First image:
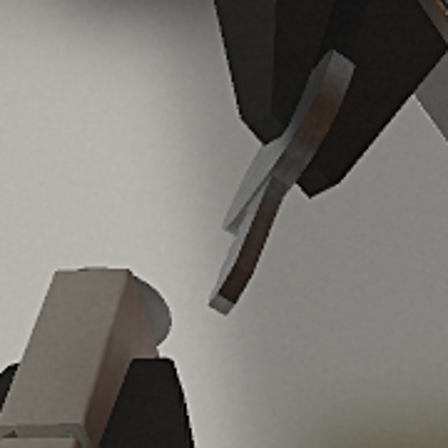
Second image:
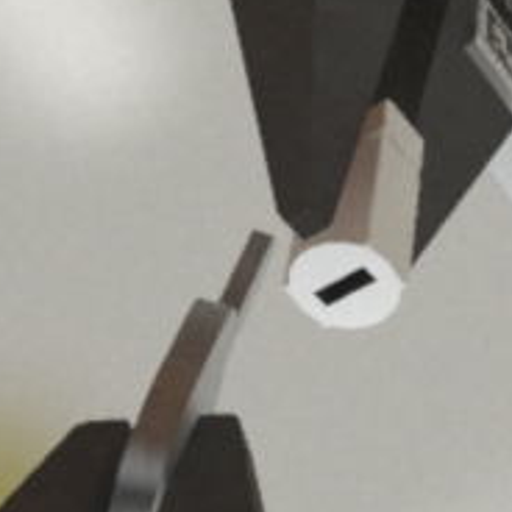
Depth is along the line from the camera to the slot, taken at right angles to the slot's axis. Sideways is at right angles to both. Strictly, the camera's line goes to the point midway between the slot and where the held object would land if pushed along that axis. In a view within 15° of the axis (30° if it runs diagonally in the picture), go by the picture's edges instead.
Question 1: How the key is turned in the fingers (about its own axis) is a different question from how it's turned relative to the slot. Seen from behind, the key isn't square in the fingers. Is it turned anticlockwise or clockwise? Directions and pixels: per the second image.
clockwise
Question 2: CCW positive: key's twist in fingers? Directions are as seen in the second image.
-24°
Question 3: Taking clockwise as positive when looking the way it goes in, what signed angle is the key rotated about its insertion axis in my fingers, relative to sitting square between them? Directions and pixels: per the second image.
24°
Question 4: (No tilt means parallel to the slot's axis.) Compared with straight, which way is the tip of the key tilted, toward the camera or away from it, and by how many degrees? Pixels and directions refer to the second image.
Away from the camera, 2°
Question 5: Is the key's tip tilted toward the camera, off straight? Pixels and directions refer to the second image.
No.
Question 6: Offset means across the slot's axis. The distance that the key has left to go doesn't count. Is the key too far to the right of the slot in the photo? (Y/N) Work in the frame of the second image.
N
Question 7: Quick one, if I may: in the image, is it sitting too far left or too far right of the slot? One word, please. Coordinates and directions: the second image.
left
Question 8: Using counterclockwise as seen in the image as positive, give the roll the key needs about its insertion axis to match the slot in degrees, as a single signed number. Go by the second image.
-38
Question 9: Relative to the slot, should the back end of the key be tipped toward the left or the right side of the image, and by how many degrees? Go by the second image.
Toward the right side, 7 degrees
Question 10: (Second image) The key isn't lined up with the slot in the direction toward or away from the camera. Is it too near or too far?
Too near
